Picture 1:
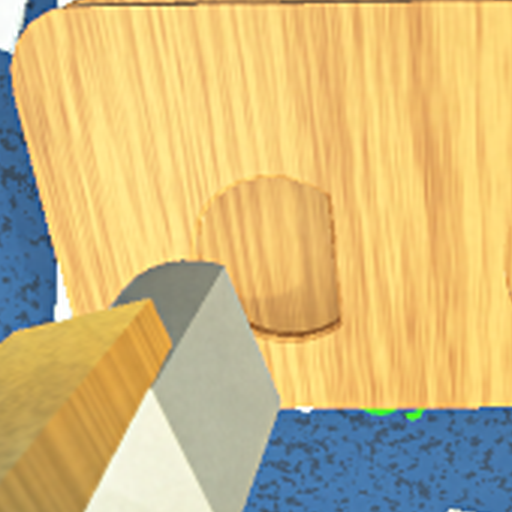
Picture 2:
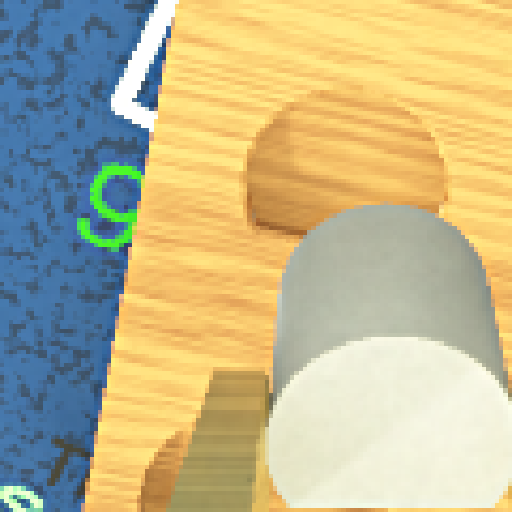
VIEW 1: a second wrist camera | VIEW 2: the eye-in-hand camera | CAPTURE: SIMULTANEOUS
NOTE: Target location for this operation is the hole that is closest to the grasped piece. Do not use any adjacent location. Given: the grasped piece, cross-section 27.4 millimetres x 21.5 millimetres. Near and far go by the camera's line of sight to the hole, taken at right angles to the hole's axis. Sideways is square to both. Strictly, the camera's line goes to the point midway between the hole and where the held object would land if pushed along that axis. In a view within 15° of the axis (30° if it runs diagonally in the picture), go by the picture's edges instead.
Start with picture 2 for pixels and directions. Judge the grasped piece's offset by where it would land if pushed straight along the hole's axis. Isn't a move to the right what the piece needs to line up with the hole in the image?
No
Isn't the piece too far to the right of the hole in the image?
Yes
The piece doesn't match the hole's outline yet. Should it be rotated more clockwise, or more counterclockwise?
It should be rotated more clockwise.
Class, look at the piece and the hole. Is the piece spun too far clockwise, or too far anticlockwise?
anticlockwise
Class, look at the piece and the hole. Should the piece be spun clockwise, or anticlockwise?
clockwise
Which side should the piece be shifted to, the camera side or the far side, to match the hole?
The far side, 1.6 mm.
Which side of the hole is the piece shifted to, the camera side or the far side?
The camera side, 1.6 mm.
